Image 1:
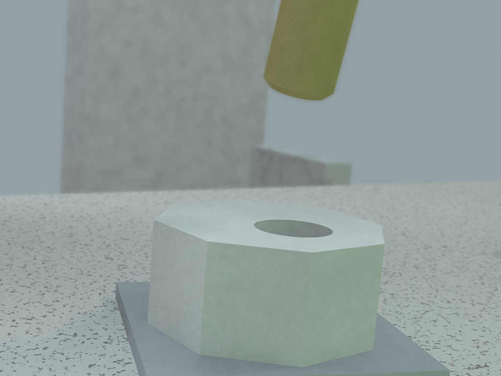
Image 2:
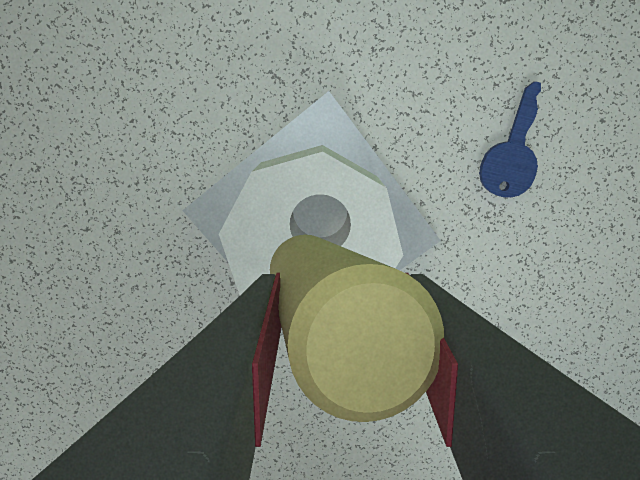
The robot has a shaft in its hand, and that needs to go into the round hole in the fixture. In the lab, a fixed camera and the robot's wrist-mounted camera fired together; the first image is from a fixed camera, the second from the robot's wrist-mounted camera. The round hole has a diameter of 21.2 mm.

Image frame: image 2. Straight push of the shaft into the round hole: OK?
Not yet. Tilt the shaft's back end 7.4° left and 12.0° toward the bottom of the picture, pivoting on its tip. Move the shaft 0.0044 m right and 0.0039 m toward the top of the picture. Then slide it straight in.
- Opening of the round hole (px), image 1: (293, 228)
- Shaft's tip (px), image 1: (296, 91)
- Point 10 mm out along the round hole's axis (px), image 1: (296, 191)
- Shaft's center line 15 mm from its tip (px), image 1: (310, 36)
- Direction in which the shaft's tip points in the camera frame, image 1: [-0.22, 0.91, 0.35]
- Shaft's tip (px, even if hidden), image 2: (304, 269)
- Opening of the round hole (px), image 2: (320, 224)
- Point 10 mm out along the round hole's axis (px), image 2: (320, 231)
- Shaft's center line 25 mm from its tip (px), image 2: (315, 281)
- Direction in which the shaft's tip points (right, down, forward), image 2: [-0.13, -0.06, 0.99]
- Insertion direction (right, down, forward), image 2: [0.00, -0.27, 0.96]
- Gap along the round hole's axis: 0.0360 m
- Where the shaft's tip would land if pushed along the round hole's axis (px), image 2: (307, 235)
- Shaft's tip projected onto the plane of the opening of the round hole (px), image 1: (285, 223)

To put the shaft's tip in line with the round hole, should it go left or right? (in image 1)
Right
